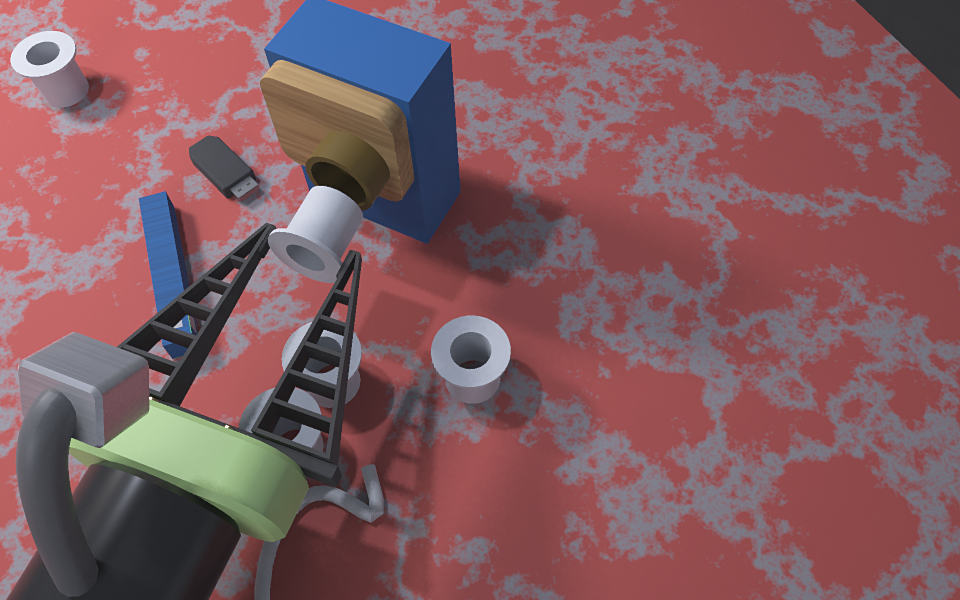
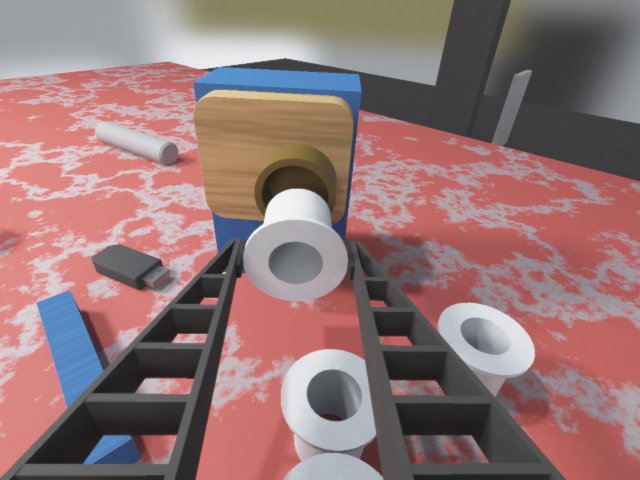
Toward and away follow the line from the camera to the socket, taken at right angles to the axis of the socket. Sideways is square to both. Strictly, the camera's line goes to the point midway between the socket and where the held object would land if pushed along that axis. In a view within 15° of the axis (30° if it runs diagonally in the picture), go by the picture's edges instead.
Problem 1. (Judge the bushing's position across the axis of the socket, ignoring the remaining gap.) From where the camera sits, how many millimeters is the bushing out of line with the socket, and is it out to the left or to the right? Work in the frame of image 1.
4.9 mm, to the right
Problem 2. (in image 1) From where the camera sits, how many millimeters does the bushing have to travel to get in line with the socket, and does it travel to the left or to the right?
4.9 mm, to the left
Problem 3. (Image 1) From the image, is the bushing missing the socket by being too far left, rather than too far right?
No
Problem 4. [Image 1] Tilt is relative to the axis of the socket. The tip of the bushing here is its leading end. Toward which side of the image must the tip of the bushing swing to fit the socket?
Right
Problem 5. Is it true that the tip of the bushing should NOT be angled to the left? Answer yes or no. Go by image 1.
yes
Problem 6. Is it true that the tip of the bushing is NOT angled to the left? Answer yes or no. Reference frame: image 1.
no
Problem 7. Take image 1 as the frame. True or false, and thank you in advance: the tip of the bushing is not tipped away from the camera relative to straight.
False
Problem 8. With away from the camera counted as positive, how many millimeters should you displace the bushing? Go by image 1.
-3.7 mm
